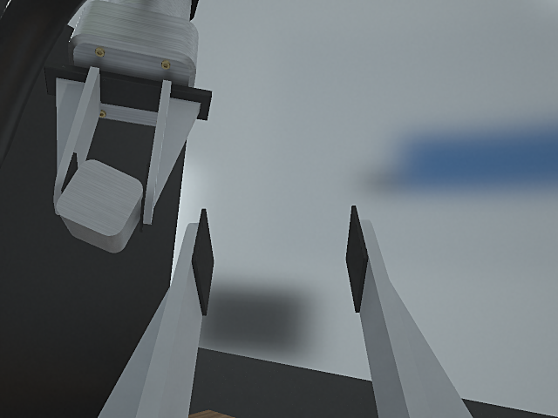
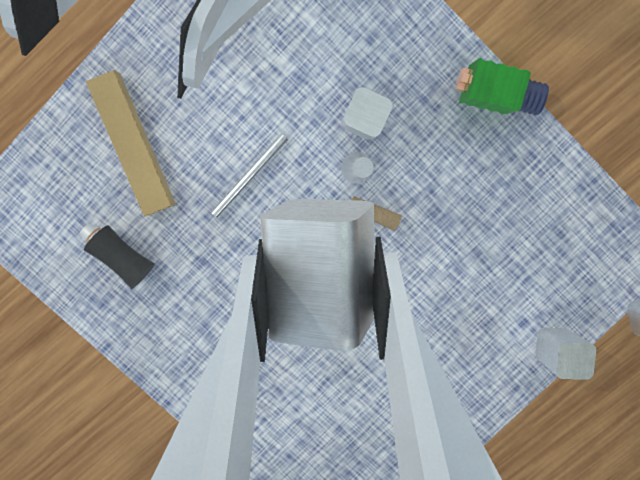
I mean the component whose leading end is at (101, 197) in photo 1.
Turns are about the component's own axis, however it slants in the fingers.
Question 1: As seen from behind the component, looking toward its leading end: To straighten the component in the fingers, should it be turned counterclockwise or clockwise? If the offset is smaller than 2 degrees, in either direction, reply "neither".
Clockwise

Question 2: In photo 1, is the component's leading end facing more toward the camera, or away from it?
Toward

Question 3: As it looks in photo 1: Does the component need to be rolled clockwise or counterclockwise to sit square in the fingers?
Counterclockwise

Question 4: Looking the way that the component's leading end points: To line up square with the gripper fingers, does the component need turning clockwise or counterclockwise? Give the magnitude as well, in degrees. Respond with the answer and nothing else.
Clockwise, 19 degrees

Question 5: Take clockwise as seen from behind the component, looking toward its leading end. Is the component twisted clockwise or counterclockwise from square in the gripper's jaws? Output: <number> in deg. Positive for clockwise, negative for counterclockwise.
-19
